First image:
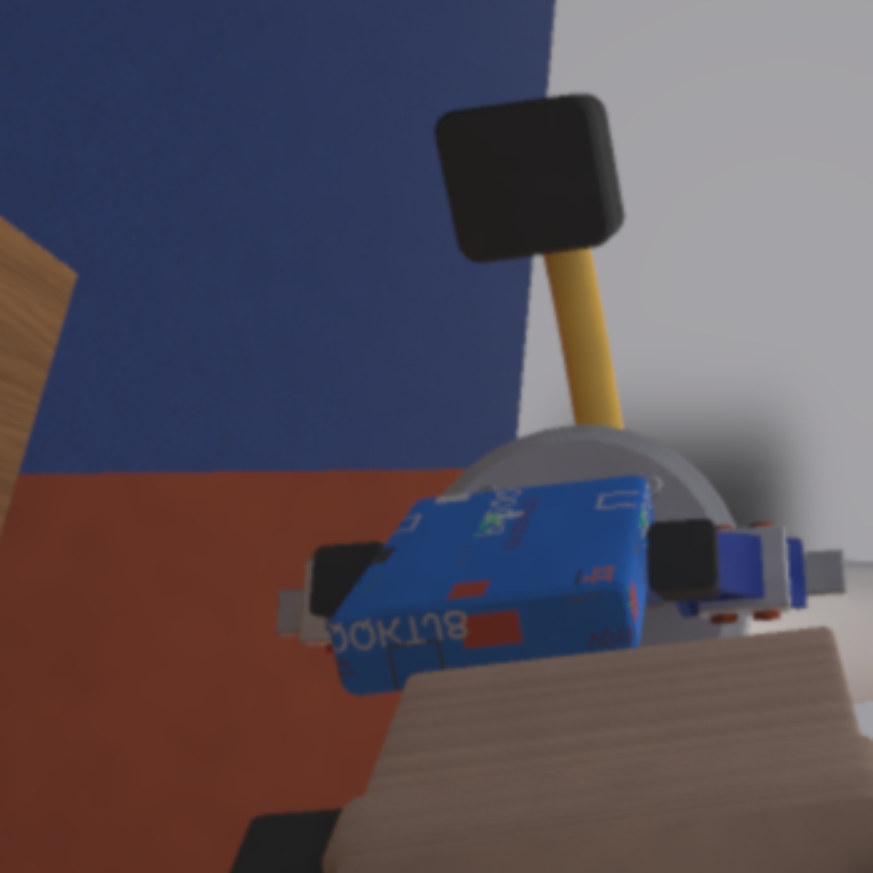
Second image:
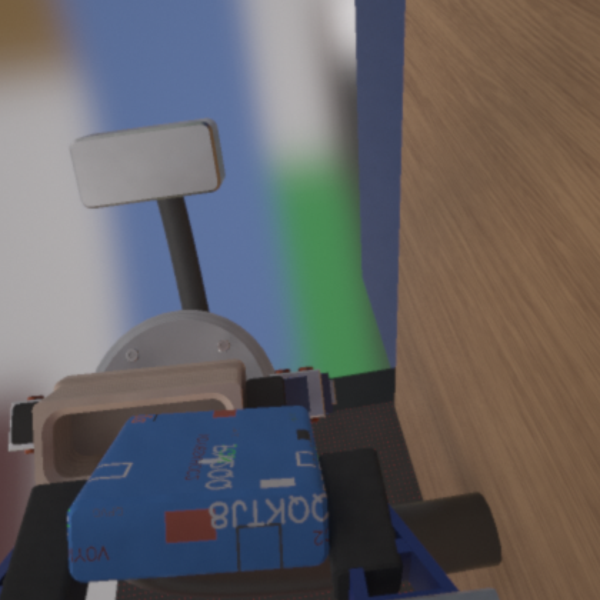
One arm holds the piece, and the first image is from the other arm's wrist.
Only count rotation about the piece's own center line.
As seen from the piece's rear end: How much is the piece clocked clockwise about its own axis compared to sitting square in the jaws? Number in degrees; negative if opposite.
3

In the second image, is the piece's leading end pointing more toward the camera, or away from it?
away
